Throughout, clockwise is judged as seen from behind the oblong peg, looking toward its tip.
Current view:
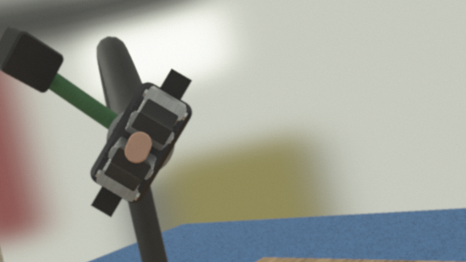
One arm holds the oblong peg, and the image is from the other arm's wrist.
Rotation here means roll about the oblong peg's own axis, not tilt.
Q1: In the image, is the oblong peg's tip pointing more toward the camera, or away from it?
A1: toward
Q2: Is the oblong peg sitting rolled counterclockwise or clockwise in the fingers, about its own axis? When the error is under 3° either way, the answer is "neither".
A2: clockwise
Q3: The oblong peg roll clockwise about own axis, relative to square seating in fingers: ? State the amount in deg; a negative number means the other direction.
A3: 6.6
